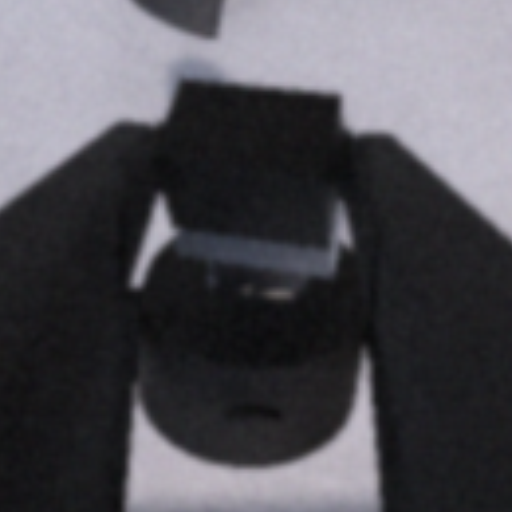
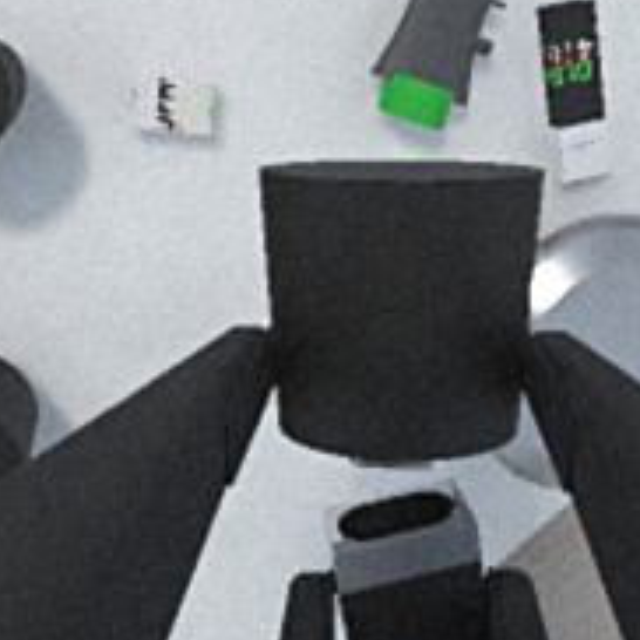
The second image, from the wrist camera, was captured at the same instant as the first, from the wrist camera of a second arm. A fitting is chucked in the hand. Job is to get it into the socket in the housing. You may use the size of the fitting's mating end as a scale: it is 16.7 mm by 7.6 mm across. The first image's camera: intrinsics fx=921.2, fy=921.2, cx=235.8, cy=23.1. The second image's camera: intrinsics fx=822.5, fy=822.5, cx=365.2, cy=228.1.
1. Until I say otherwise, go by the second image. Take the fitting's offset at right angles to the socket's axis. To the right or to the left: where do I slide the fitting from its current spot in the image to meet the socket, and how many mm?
To the left, 2 mm

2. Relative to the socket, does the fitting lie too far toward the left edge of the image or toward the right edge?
It lies too far toward the right edge.

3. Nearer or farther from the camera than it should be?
nearer

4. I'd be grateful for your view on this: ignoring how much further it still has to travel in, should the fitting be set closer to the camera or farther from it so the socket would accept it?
farther

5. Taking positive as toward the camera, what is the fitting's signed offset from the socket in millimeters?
+1 mm

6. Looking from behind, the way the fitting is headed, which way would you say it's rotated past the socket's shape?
Clockwise.

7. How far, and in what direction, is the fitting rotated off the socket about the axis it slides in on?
13 degrees clockwise

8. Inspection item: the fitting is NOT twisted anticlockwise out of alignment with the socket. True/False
True

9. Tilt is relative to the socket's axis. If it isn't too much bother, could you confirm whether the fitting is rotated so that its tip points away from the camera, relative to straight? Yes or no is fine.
No

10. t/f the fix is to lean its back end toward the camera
true

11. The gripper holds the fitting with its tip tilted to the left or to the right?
The tip is tilted to the left.
